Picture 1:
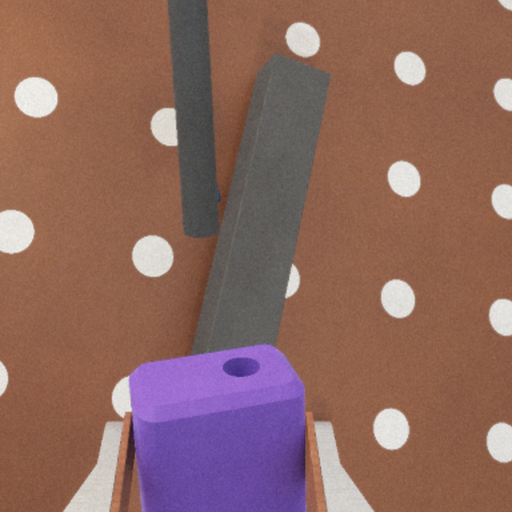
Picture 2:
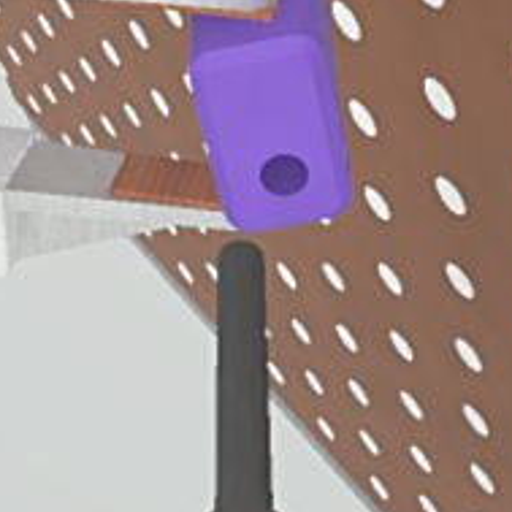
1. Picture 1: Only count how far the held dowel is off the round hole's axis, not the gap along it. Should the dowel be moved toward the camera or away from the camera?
away from the camera
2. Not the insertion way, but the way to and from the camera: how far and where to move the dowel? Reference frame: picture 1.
6.5 mm farther from the camera
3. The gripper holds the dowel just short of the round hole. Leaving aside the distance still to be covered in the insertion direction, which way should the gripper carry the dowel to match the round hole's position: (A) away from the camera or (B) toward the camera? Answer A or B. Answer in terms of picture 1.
A
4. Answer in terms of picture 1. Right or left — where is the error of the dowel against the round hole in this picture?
Left
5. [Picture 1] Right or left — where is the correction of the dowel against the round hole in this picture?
Right
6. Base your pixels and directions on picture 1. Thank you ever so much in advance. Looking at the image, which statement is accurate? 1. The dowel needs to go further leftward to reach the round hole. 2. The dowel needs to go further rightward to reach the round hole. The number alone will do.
2
